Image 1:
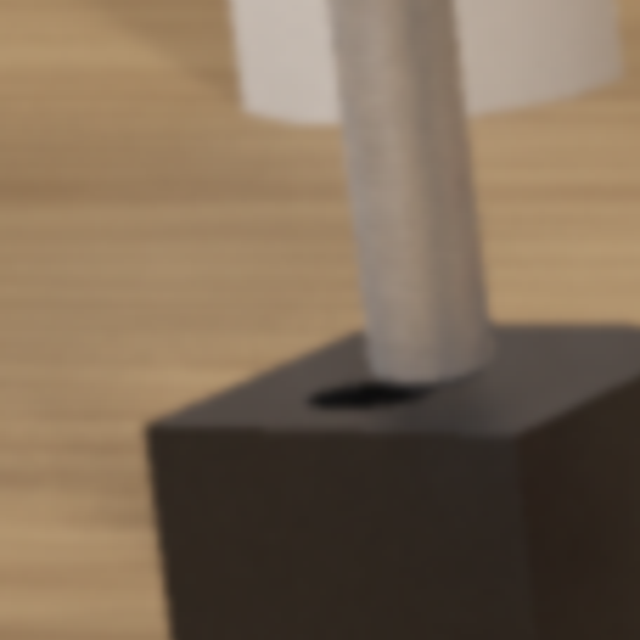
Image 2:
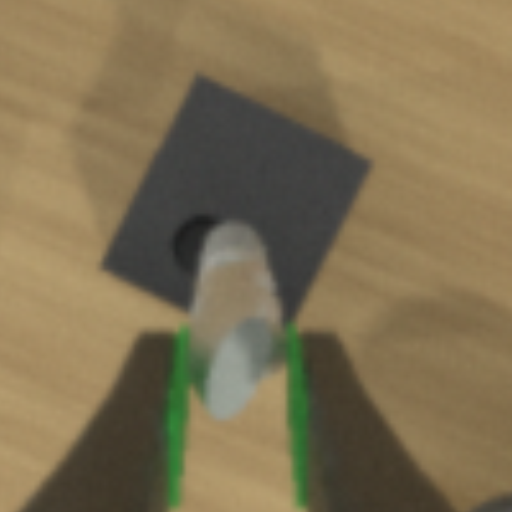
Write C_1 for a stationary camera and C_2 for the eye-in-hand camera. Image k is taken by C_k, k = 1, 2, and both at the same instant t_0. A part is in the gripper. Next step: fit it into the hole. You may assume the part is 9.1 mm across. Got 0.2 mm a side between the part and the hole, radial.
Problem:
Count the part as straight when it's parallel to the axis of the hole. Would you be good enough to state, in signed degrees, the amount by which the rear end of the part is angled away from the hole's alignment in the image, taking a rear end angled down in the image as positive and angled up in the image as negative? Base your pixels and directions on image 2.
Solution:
+6.9°

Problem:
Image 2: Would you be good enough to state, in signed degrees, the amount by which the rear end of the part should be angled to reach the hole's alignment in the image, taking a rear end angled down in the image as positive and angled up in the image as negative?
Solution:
-6.9°

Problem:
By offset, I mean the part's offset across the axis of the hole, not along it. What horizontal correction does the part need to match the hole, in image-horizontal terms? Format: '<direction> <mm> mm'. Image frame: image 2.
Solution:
left 4.8 mm

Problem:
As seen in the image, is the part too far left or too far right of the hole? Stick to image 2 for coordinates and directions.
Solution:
Too far right

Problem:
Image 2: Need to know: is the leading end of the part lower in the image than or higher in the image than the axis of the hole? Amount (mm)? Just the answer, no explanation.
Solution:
Lower, 1.0 mm
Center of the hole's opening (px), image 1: (370,395)
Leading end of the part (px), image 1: (433,372)
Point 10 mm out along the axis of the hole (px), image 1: (355,261)
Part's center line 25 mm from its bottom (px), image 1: (395,43)
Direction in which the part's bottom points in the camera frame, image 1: [0.06, 0.91, 0.41]
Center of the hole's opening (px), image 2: (202,245)
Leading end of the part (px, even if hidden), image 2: (233,251)
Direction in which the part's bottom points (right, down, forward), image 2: [-0.01, -0.08, 1.00]
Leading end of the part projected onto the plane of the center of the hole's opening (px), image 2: (233,252)
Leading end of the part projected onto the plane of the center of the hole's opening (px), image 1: (435,392)

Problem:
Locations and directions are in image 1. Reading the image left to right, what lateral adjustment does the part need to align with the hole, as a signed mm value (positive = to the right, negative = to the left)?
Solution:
-4.7 mm

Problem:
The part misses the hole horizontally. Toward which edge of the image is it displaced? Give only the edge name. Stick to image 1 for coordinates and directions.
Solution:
right
